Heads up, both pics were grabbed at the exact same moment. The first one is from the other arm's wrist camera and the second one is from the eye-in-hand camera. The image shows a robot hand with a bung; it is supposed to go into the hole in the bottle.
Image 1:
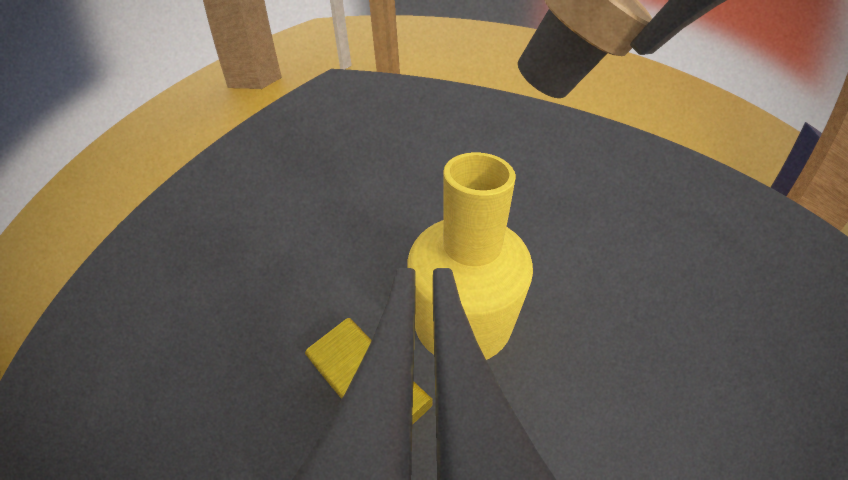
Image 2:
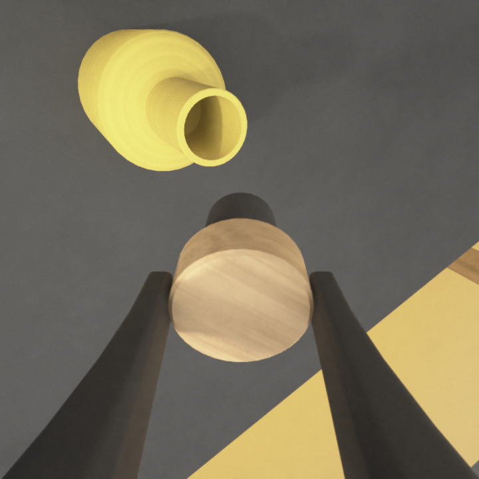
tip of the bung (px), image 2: [240, 223]

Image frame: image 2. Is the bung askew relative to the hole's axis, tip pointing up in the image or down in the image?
up

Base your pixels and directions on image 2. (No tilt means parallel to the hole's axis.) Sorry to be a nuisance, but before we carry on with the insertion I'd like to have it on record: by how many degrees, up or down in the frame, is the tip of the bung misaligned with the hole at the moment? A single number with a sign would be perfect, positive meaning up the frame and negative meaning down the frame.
+2°

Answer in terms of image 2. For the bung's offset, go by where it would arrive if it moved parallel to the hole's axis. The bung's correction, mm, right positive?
9.5 mm

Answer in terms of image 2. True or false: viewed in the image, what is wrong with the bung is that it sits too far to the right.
False

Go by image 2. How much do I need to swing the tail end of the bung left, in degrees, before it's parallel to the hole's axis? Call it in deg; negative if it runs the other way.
-28
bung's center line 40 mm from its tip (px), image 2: [240, 300]
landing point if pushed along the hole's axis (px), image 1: [528, 164]
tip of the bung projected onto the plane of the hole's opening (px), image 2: [194, 184]
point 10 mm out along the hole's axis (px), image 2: [224, 134]
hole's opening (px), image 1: [479, 171]

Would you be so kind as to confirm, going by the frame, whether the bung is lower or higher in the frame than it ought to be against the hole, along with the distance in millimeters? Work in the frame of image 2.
Lower, 21.8 mm

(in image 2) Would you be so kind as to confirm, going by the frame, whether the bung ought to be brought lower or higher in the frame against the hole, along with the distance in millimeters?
Higher, 21.8 mm
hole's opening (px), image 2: [213, 129]
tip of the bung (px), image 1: [543, 76]
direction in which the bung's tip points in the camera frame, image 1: [-0.28, 0.34, 0.90]
